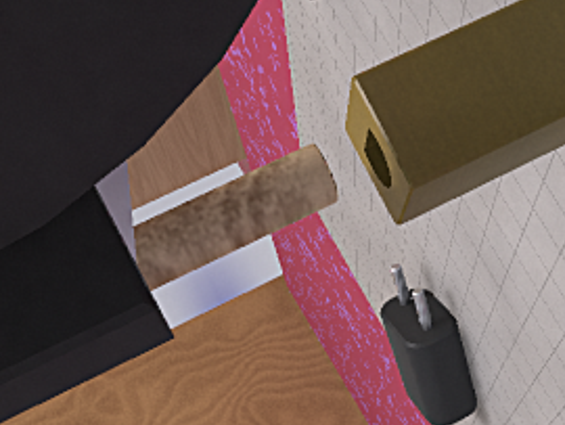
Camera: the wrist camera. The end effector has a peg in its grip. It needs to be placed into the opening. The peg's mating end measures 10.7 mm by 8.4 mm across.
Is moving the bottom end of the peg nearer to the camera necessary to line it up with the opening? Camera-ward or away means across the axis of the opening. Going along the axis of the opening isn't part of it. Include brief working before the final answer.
Tip at (324, 171), opening at (375, 156)
Gap along the axis ≈ 8.1 mm
Pushed straight in, it lands at (367, 150)
Its miss has a component of 4.7 px further from the camera
Scale that way ≈ 1.51 px/mm
Offset = 4.7 / 1.51 = 3.1 mm
So: yes
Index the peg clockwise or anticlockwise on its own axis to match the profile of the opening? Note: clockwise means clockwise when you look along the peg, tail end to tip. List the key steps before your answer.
Across its tip, its midline runs from (312, 150) to (336, 191)
Matched to the opening, that would run from (312, 148) to (336, 193)
So it's rolled about 9° anticlockwise
So: clockwise
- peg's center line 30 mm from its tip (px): (157, 249)
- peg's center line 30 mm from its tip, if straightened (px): (157, 249)
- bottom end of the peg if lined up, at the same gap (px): (331, 177)
